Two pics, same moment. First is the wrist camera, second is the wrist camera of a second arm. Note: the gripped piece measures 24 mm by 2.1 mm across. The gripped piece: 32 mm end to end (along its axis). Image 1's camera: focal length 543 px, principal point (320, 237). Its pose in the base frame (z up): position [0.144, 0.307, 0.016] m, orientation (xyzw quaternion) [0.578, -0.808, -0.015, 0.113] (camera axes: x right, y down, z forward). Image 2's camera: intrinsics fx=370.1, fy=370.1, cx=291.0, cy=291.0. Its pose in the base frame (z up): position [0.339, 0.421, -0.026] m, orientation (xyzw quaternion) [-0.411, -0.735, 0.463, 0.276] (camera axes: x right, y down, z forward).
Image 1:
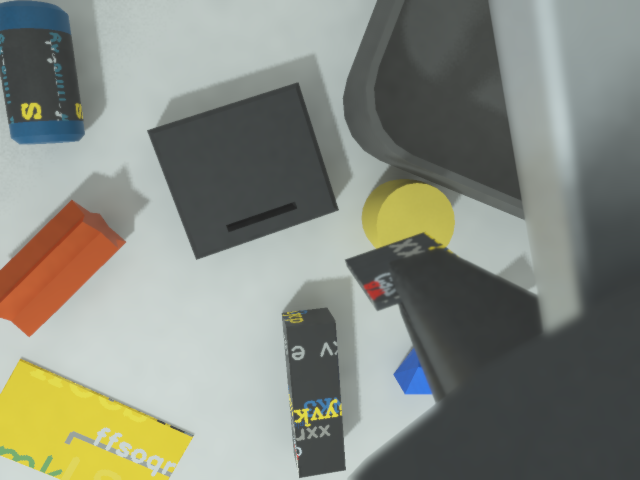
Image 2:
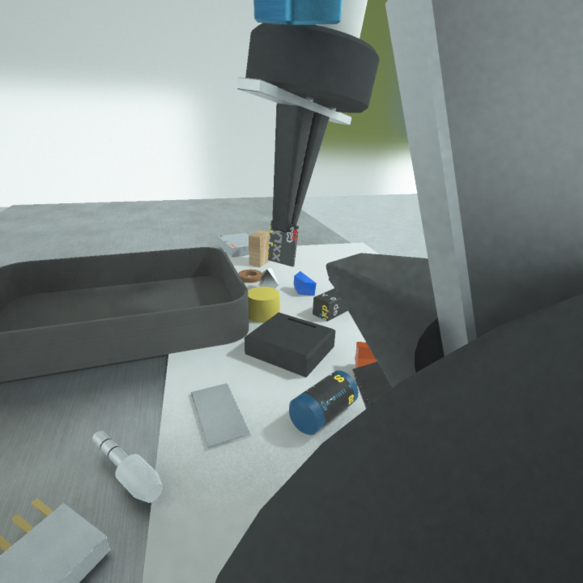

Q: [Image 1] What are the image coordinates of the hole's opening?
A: (262, 216)

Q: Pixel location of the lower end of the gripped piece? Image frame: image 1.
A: (385, 248)

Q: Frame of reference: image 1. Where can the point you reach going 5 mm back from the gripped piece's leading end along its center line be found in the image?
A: (391, 254)

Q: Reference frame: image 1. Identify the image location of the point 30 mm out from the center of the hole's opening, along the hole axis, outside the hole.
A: (268, 229)

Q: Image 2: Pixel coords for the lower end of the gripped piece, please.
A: (280, 263)

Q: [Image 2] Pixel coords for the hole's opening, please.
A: (301, 322)

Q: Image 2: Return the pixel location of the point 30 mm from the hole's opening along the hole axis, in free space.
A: (303, 287)

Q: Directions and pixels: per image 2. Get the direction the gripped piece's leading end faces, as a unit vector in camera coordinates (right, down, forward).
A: [-0.11, 0.93, 0.34]

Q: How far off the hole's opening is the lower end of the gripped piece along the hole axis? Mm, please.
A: 38 mm

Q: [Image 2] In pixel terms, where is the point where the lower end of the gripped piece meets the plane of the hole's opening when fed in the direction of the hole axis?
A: (280, 306)

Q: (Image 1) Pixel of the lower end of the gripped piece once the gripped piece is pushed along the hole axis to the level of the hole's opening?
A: (355, 229)

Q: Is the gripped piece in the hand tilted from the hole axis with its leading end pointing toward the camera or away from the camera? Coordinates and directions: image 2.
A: toward

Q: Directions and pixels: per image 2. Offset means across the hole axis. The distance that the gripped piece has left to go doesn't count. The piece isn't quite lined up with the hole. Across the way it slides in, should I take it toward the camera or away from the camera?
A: toward

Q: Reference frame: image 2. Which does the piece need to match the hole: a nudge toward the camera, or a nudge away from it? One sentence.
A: It needs a nudge toward the camera.

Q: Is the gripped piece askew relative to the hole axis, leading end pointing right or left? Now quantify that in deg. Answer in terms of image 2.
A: left, 5°

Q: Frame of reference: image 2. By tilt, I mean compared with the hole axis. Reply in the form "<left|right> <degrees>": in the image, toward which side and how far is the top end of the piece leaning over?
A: right 5
